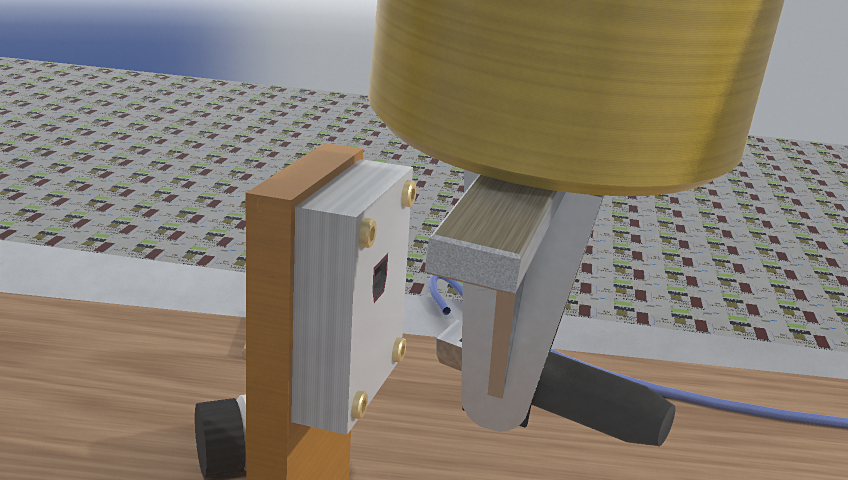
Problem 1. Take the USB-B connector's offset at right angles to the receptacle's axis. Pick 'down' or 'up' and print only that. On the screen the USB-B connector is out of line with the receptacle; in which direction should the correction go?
up
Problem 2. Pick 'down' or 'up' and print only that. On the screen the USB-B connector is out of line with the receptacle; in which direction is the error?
down
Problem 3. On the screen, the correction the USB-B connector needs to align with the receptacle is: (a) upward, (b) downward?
(a) upward
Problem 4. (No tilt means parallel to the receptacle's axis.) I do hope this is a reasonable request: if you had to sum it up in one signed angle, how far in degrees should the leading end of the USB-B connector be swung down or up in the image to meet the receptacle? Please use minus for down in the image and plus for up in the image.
-8°
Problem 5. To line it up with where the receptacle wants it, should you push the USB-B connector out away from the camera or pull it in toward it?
Push out
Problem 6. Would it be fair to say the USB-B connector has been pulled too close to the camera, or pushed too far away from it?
pulled
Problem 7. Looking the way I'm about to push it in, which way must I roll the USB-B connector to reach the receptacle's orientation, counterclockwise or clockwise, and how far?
Clockwise, 10°.
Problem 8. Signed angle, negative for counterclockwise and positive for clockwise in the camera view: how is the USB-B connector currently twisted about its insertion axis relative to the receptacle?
-10°
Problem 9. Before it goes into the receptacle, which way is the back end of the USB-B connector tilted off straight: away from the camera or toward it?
The back end is tilted 15° toward the camera.
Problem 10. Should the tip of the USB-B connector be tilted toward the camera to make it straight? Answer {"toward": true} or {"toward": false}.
{"toward": true}
